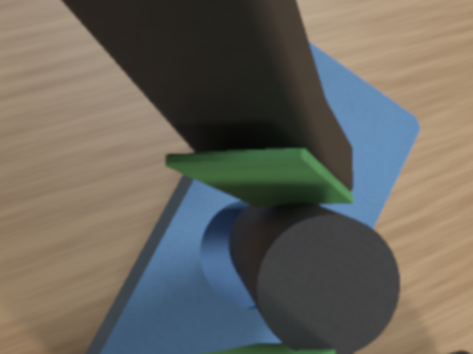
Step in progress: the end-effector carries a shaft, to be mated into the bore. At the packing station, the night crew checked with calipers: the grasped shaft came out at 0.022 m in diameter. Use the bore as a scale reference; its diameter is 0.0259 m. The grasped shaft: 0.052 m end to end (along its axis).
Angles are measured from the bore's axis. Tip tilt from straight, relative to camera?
13° away from the camera.

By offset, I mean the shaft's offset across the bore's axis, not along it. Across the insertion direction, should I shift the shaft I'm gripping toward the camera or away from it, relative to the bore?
I should shift it toward the camera.

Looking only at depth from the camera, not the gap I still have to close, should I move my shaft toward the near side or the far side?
Toward the near side.

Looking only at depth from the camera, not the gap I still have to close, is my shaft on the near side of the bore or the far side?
It's on the far side.

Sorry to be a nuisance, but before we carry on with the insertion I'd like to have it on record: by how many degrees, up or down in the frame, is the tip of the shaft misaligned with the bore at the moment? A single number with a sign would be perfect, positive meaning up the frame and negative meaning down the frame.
+9°
